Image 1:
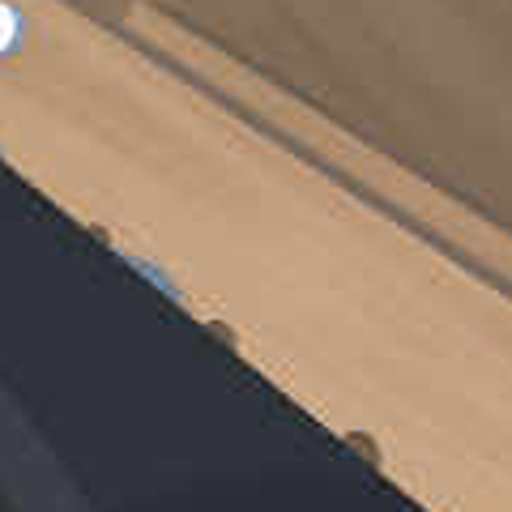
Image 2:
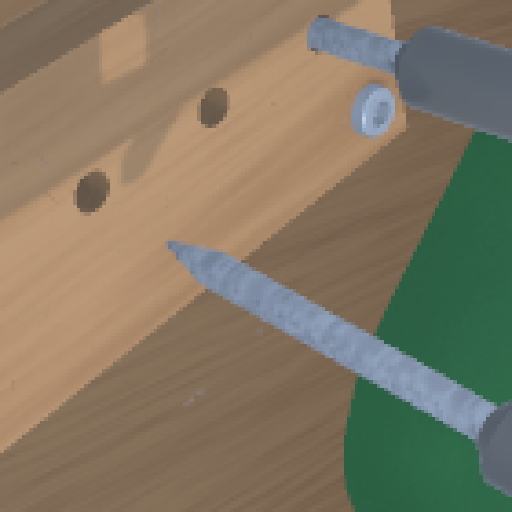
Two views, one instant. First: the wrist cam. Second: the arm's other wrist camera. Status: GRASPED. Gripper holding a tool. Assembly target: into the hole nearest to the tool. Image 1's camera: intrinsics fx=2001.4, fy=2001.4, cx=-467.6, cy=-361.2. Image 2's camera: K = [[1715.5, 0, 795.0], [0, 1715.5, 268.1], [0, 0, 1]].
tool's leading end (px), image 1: [180, 295]
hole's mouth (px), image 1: [217, 343]
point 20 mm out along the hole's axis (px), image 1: [64, 320]
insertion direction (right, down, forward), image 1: [0.79, 0.28, 0.55]
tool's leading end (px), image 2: [168, 243]
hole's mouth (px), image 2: [92, 192]
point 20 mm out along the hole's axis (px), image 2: [283, 265]
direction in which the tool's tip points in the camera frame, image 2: [-0.86, -0.43, 0.27]
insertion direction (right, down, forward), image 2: [-0.89, -0.30, 0.33]
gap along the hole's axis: 7 mm
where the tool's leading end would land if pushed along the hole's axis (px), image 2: [107, 219]
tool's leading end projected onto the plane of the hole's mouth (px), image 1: [228, 303]

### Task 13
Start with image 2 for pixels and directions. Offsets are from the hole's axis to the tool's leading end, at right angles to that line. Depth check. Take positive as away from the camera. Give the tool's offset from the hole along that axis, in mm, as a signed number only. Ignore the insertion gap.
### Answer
+3

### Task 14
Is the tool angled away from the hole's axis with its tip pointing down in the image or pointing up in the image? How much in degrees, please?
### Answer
up, 7°

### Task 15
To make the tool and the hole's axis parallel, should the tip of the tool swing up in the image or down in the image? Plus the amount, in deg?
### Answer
down, 7°

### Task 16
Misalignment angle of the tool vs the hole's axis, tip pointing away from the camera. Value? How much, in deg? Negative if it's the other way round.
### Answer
-4

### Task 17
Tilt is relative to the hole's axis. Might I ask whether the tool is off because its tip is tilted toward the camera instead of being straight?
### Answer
Yes

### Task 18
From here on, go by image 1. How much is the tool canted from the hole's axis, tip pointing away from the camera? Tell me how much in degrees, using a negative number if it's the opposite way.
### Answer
6
